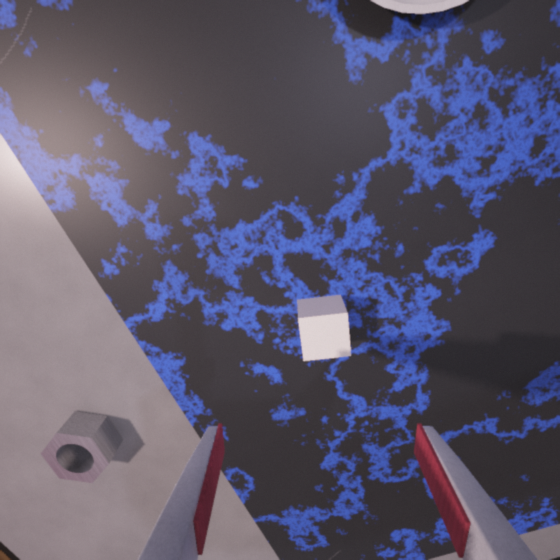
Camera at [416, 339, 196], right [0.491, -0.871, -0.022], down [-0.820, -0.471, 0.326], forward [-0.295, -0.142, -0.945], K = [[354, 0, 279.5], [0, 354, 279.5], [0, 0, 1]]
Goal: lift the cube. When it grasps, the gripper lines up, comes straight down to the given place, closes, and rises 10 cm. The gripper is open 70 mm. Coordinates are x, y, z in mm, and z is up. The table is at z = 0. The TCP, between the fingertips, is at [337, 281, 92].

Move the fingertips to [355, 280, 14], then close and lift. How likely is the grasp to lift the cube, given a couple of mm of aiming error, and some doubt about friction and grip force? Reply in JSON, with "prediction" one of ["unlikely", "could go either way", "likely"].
{"prediction": "likely"}

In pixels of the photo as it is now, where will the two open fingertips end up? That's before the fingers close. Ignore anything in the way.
[263, 313] and [389, 312]

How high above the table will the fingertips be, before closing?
14 mm

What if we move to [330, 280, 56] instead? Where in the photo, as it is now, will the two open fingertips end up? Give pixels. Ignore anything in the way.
[231, 392] and [381, 391]

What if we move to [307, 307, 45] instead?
[169, 387] and [306, 387]

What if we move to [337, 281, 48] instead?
[239, 369] and [383, 368]
